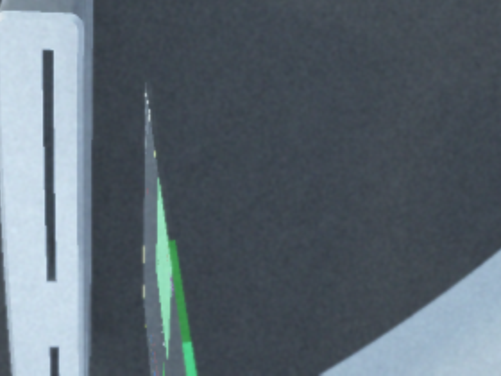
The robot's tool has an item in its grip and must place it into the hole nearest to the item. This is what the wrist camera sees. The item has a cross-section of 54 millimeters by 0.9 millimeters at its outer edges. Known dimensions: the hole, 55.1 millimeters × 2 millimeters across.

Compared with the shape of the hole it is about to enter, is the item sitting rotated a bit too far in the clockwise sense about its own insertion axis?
No

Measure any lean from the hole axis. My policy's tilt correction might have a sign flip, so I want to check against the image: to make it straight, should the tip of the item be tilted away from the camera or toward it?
The tip should be tilted away from the camera.

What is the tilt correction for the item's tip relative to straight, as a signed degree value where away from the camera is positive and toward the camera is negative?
+4°

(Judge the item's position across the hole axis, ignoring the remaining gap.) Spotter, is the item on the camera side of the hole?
No

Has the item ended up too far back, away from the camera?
Yes

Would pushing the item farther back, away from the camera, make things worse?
Yes

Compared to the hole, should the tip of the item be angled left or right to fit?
Right.

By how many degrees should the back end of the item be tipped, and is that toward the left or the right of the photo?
2°, toward the left.

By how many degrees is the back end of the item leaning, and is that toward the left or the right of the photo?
2°, toward the right.

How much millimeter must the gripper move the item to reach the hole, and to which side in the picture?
18 mm to the left

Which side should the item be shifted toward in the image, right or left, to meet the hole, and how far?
Left, 18 mm

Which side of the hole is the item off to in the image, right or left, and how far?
Right, 18 mm
